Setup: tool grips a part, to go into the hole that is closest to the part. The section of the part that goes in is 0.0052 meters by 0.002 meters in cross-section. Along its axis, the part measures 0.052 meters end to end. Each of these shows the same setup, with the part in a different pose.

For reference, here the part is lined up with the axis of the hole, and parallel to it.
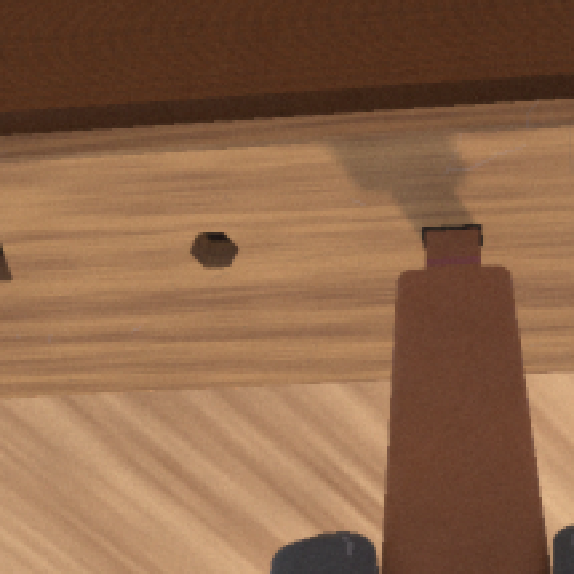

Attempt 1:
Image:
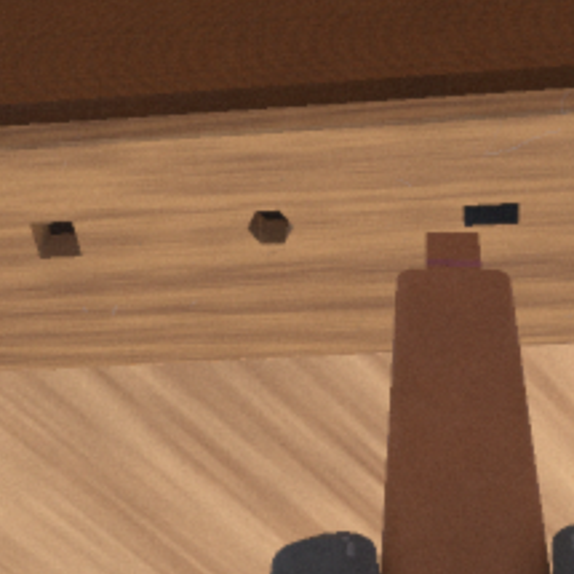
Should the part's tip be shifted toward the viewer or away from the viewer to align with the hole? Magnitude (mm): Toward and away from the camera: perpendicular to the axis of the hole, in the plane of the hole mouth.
3.7 mm away

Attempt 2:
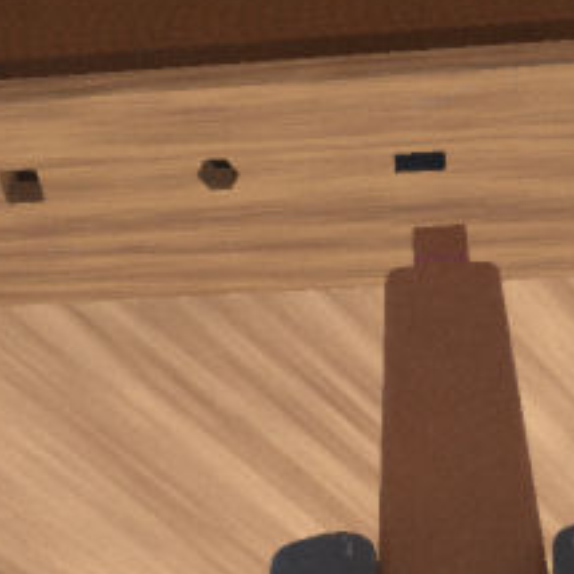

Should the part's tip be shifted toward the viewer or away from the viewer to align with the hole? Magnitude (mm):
5.9 mm away
